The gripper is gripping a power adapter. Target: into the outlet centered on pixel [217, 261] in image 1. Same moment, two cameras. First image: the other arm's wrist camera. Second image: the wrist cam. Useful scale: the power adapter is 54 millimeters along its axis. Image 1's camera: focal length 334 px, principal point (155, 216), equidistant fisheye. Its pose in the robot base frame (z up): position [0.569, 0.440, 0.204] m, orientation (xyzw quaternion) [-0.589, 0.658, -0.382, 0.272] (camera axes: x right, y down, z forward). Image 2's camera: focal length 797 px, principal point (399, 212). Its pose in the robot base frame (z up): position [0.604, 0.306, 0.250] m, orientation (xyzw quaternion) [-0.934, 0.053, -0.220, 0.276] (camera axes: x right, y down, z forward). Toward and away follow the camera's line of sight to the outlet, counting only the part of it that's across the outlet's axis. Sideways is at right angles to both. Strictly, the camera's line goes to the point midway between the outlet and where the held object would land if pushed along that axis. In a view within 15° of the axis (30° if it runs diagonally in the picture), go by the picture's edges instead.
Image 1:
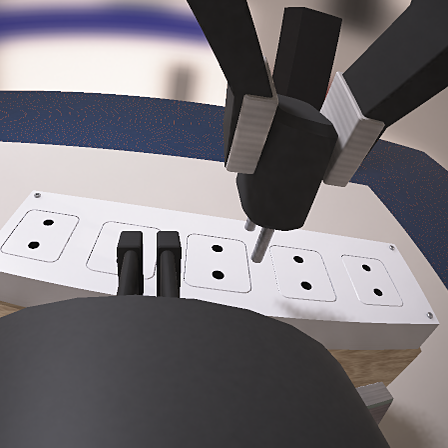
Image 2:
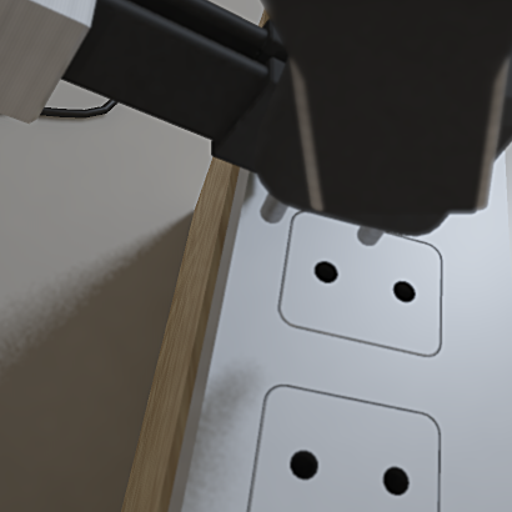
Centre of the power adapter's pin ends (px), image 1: (252, 243)
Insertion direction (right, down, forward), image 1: [-0.09, 0.82, 0.56]
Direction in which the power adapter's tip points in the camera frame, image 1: [-0.13, 0.82, 0.56]
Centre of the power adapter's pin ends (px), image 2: (319, 226)
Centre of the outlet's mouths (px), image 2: (365, 282)
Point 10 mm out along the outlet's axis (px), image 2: (381, 260)
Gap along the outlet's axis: 0.0268 m
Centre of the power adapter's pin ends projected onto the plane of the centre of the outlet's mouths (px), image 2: (281, 292)
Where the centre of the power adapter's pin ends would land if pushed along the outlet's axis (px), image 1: (235, 291)
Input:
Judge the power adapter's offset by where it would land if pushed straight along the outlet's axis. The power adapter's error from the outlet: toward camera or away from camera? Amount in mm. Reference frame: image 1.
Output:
Toward camera, 16.4 mm.
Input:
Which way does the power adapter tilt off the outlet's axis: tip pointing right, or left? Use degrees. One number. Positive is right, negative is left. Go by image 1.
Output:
-2
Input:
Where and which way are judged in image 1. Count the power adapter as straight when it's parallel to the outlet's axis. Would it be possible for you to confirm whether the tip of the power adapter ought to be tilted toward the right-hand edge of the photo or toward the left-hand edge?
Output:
It ought to be tilted toward the right-hand edge.
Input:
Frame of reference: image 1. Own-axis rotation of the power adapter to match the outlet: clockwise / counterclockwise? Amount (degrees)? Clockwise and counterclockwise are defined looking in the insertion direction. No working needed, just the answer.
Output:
Clockwise, 2°
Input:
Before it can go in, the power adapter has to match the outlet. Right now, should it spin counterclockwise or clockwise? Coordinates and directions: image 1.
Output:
clockwise
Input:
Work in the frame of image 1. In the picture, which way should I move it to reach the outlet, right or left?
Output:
left
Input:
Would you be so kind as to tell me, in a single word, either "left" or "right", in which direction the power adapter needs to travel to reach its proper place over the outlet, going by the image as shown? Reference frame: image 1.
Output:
left
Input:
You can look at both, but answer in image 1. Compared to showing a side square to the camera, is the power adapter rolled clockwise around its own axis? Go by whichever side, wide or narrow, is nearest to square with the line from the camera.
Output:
No
